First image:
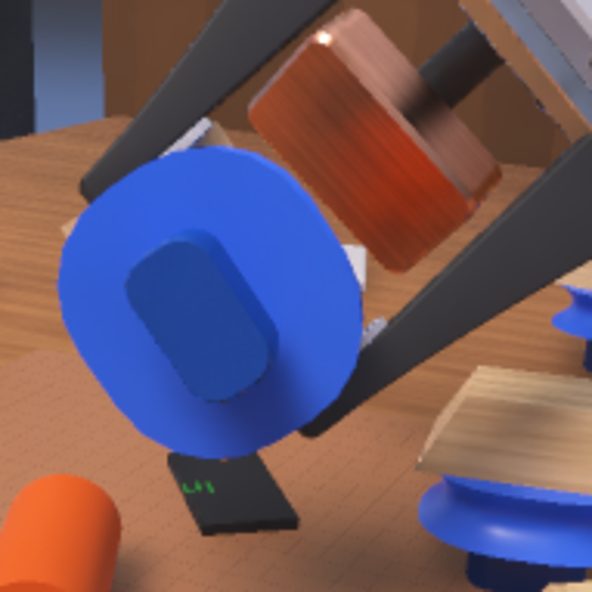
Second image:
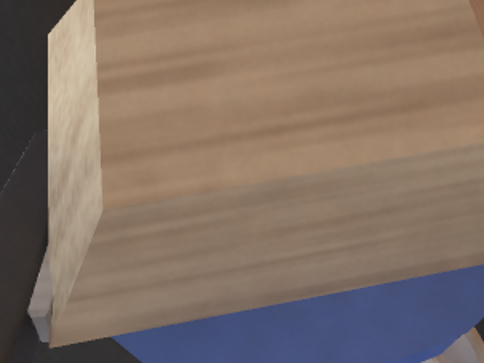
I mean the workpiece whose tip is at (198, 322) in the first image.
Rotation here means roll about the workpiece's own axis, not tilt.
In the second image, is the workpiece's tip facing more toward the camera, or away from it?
away

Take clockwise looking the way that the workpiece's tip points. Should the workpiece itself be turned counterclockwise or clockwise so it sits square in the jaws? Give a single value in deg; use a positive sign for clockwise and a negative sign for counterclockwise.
+9
